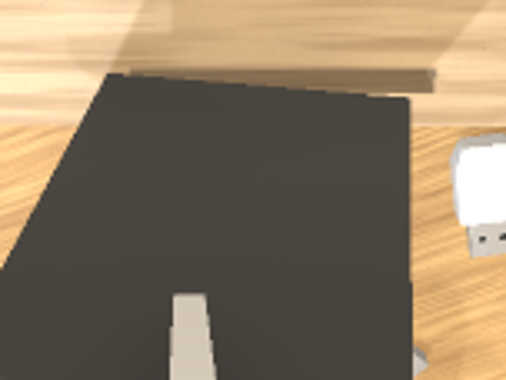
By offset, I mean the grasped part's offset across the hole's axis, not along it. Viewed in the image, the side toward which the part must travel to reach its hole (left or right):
Right

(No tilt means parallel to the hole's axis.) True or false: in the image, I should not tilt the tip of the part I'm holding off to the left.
False

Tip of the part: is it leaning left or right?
Right.

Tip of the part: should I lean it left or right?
Left.
